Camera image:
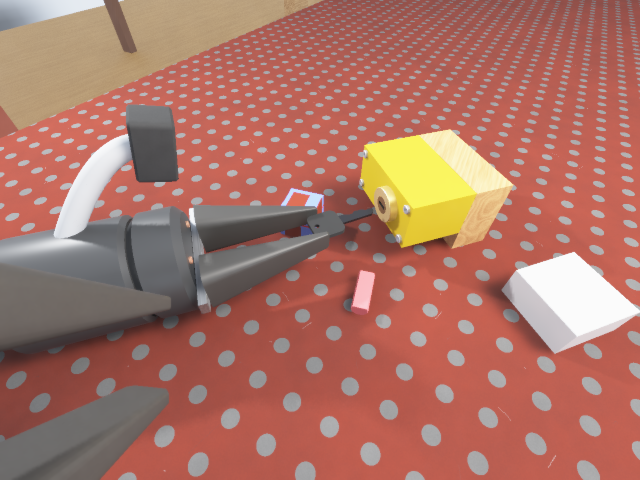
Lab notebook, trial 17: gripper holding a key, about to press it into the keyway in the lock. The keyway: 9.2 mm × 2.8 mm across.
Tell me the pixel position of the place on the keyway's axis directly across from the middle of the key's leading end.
(372, 207)
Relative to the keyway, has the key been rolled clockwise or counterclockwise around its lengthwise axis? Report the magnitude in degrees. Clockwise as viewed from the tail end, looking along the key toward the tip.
Can't tell exactly from this view: probably between 21 deg clockwise and 23 deg counterclockwise. A closer look or another angle would help.
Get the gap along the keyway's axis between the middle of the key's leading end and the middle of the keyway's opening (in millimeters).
7.6 mm
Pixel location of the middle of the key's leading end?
(372, 210)
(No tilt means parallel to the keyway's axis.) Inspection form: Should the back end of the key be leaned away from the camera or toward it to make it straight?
The back end should be leaned 5° away from the camera.
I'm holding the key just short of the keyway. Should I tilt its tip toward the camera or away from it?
Toward the camera.
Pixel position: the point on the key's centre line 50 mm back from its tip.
(315, 228)
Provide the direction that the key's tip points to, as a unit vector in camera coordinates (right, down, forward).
[0.91, -0.30, 0.29]
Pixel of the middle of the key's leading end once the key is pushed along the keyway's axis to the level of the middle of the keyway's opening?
(381, 208)
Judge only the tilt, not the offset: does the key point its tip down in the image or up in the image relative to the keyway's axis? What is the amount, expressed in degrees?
up, 4 deg
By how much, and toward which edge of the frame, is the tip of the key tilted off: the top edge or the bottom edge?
4° toward the top edge
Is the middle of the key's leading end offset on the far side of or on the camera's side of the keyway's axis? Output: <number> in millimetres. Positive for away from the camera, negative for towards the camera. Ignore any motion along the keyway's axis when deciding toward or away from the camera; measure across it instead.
2.3
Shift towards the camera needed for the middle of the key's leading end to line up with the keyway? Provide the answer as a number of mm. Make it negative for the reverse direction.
2.3
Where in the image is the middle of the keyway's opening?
(381, 205)
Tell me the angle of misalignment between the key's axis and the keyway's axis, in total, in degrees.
6 deg
